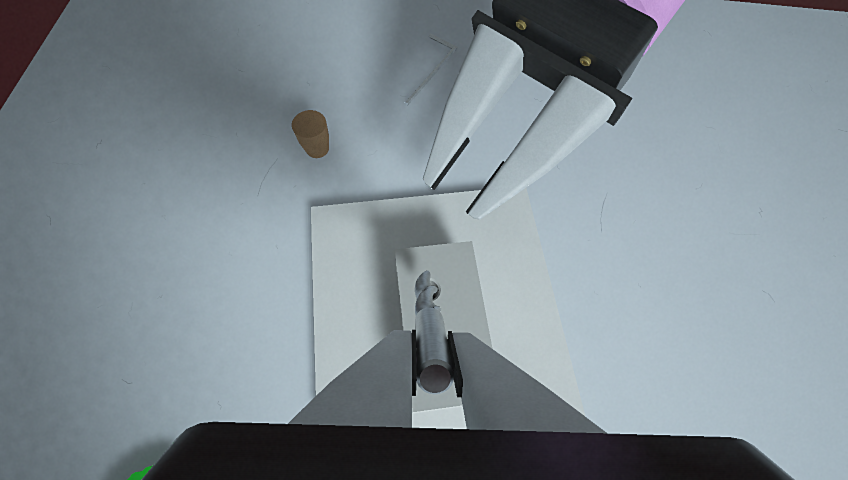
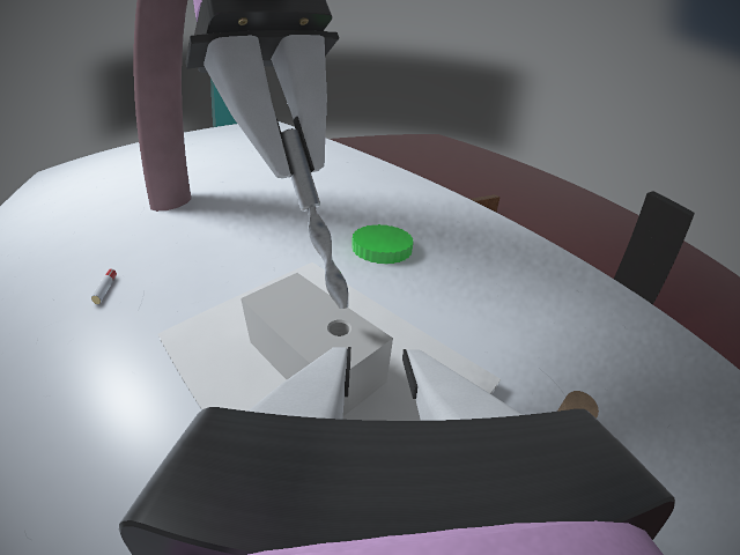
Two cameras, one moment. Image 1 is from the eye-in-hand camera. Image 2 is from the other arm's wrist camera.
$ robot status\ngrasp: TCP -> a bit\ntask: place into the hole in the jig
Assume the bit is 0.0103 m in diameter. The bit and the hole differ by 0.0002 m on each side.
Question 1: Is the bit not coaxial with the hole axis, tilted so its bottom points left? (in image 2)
No
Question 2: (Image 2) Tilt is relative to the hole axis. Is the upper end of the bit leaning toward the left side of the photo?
Yes
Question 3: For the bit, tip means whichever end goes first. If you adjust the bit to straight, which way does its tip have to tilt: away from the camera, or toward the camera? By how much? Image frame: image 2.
Away from the camera, 29 degrees
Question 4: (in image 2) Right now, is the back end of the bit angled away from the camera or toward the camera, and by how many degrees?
Away from the camera, 29 degrees
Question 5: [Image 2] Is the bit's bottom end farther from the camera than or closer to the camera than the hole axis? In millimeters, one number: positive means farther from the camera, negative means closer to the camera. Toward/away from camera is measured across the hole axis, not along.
+1
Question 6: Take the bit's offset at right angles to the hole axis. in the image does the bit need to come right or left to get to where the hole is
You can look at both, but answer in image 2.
left
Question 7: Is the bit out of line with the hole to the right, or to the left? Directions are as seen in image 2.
right
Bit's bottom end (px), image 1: (425, 280)
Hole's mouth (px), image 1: (428, 289)
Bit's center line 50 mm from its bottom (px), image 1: (428, 318)
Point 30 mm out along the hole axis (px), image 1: (431, 270)
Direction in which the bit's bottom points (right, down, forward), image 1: [-0.02, -0.19, 0.98]
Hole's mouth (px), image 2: (339, 327)
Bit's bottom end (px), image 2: (343, 307)
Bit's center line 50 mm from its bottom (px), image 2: (312, 211)
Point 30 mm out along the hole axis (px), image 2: (339, 280)
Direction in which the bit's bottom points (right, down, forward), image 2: [0.31, 0.95, 0.11]
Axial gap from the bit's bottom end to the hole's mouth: 13 mm
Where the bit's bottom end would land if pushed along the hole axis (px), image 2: (343, 326)
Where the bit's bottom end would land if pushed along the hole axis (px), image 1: (424, 288)
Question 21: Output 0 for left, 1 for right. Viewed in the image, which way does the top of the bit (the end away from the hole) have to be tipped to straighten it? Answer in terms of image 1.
0
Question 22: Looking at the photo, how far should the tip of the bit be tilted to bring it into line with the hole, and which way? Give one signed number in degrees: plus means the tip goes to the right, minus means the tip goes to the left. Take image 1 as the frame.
4°
